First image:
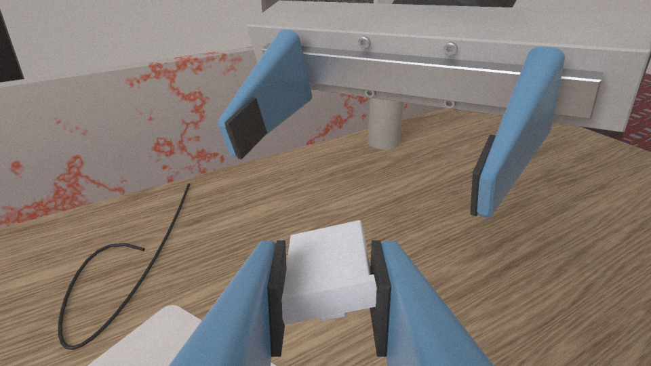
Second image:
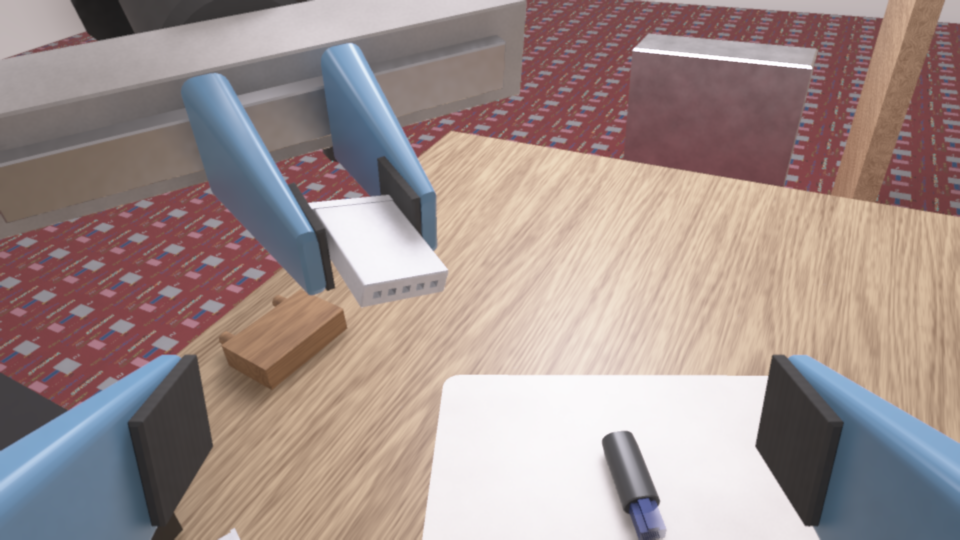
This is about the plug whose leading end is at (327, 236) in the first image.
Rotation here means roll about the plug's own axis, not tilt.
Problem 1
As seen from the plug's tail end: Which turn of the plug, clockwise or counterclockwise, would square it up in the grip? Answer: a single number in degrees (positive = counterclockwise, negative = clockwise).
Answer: -14

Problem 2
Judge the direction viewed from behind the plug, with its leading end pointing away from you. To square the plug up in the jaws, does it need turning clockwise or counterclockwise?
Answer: Clockwise

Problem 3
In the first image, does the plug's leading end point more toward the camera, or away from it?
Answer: Away

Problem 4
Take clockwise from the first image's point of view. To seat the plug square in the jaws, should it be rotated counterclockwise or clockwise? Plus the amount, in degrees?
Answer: 14° clockwise

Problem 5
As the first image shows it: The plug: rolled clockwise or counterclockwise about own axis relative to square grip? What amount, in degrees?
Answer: 14° counterclockwise
